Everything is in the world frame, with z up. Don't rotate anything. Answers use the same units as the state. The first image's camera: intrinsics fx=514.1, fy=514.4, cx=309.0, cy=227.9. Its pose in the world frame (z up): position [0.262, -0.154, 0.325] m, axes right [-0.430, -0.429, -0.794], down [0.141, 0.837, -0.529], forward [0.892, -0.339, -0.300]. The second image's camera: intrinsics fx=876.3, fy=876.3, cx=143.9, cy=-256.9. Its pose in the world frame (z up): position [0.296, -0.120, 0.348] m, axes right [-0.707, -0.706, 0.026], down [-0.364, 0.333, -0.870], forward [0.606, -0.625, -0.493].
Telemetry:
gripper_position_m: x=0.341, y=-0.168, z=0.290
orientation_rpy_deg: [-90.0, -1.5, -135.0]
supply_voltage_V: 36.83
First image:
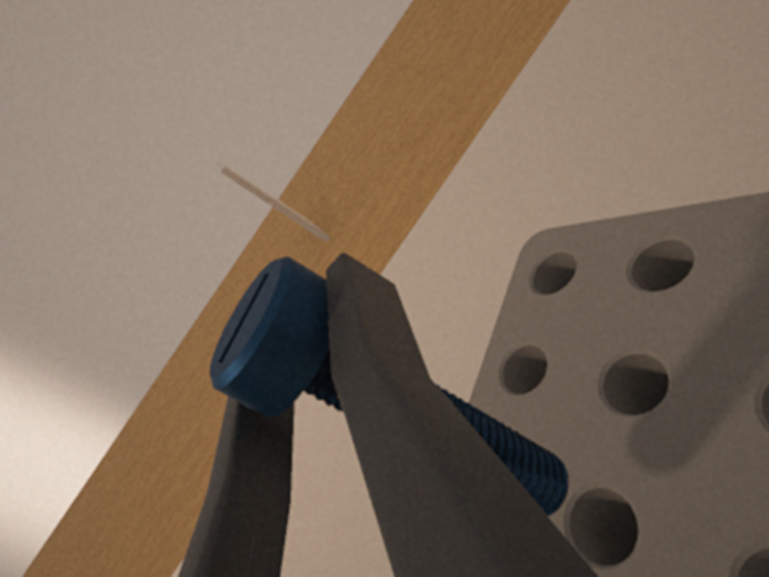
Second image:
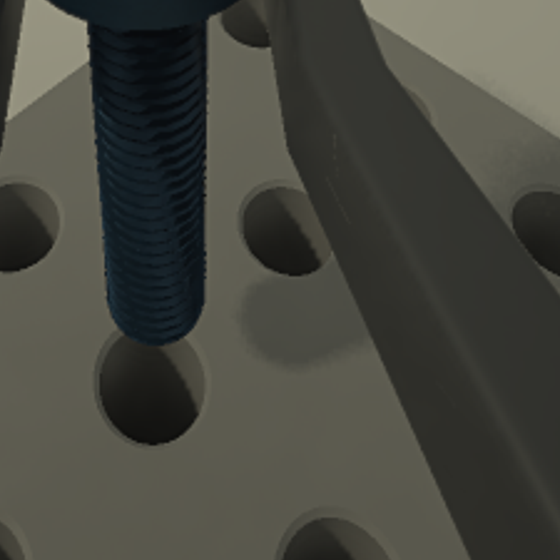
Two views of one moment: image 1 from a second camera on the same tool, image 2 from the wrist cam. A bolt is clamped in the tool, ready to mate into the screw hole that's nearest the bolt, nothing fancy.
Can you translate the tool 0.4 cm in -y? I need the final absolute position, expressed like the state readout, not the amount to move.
x=0.341, y=-0.172, z=0.290

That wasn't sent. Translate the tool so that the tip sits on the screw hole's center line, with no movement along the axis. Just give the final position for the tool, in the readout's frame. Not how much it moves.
x=0.340, y=-0.167, z=0.290
